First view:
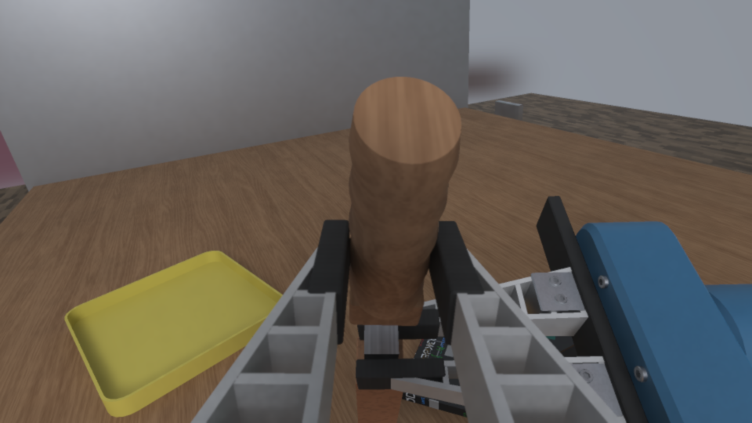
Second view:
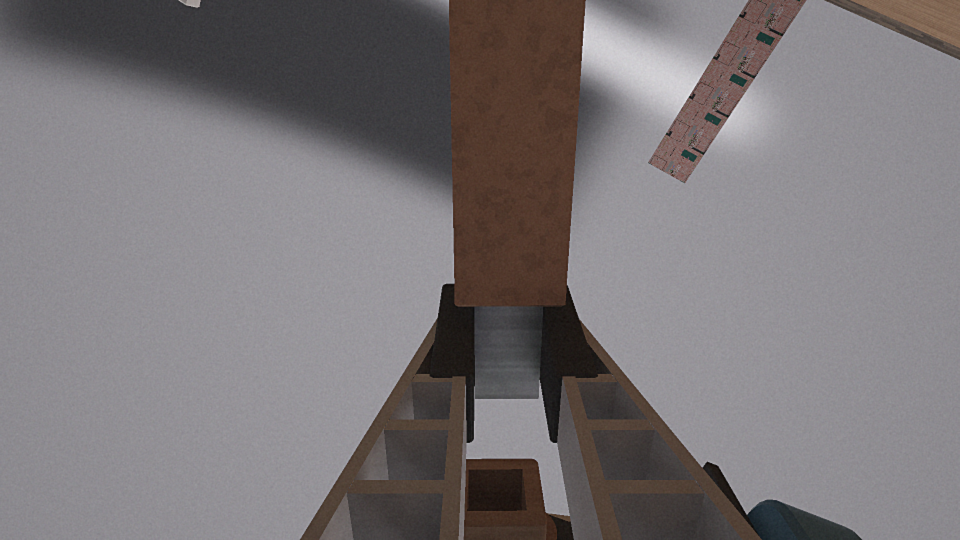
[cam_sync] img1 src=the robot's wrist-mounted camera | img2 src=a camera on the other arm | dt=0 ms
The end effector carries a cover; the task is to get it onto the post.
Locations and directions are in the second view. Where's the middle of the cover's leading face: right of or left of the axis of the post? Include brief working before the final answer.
Leading end at [496, 488], post at [505, 380]
Gap along the axis ≈ 29.0 mm
Pushed straight on, it lands at [497, 380]
Its miss has a component of 7.6 px left
Scale that way ≈ 4.81 px/mm
Offset = 7.6 / 4.81 = 1.6 mm
Answer: Left

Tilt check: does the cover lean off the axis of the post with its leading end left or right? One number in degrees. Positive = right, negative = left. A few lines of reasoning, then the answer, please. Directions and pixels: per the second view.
Leading end at [496, 488]
10 mm back along its center line: [495, 523]
If it were straight, that would be at [495, 521]
The difference has a component of 0.2 px right
At about 4.26 px/mm, that's 0.2 / 4.26 = 0.0 mm
Its tail end leans asin(0.0 / 10) = 0° that way
Answer: 0

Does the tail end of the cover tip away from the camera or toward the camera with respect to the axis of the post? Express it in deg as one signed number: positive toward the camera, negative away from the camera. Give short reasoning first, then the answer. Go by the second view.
Leading end at [496, 488]
10 mm back along its center line: [495, 523]
If it were straight, that would be at [495, 521]
The difference has a component of 1.2 px toward the camera
At about 3.47 px/mm, that's 1.2 / 3.47 = 0.3 mm
Its tail end leans asin(0.3 / 10) = 2° that way, so its leading end points away from the camera
Answer: +2
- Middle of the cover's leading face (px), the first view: [383, 294]
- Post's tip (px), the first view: [381, 337]
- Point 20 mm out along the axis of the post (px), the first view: [382, 312]
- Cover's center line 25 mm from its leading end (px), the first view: [389, 249]
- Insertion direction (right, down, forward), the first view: [-0.02, 0.65, 0.76]
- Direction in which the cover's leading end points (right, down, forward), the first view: [-0.05, 0.64, 0.76]
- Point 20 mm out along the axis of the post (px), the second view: [503, 457]
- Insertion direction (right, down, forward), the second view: [0.00, -0.93, -0.37]
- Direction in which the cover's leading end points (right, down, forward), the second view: [0.00, -0.94, -0.34]
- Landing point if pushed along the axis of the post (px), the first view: [381, 333]
